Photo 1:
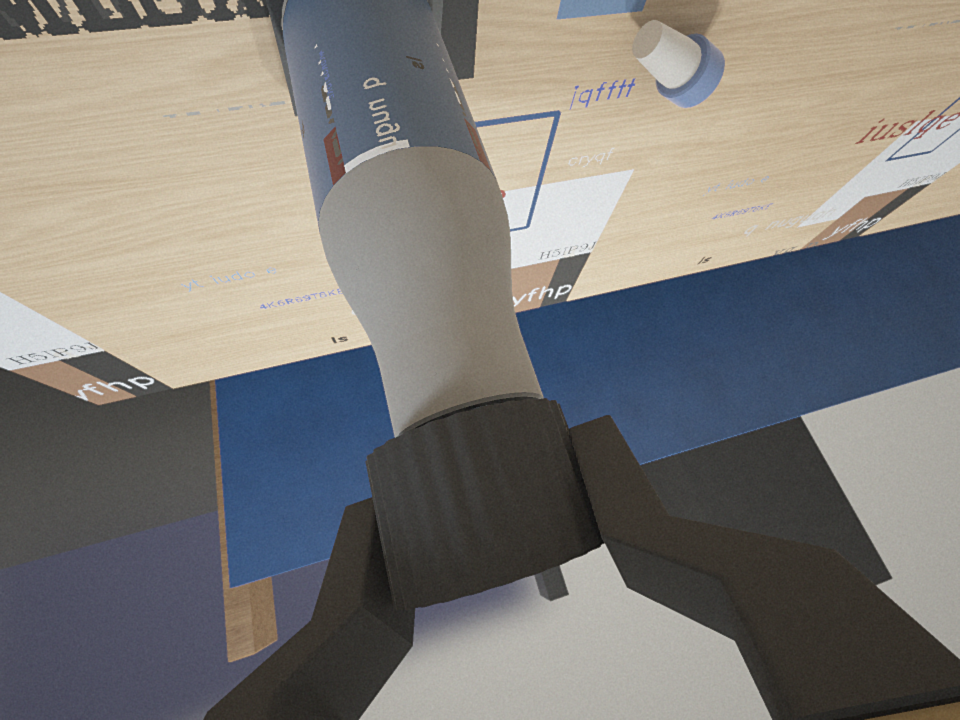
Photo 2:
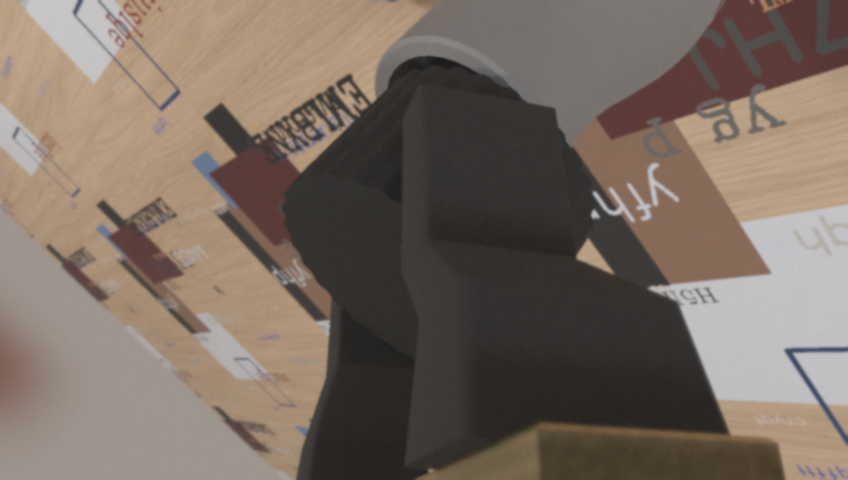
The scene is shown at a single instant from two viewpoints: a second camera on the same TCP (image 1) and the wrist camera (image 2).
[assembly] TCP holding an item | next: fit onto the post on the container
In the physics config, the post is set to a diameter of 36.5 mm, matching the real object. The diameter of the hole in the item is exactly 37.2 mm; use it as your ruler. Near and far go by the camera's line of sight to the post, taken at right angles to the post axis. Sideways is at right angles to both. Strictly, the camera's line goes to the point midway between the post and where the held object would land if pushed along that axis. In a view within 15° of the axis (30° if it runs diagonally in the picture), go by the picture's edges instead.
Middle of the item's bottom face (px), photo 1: (465, 436)
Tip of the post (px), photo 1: (472, 425)
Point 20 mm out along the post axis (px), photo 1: (496, 509)
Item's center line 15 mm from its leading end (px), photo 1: (485, 506)
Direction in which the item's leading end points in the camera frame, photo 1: [-0.28, -0.89, 0.35]
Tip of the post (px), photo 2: (455, 129)
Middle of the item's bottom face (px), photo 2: (480, 172)
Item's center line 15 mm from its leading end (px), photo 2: (433, 229)
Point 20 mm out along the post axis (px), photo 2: (390, 201)
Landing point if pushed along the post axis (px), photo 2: (491, 159)
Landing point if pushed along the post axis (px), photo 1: (461, 420)
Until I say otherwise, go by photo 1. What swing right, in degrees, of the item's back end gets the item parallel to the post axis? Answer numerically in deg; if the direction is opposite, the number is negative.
0
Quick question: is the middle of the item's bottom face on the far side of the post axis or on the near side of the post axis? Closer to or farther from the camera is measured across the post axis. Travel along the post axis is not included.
Near side
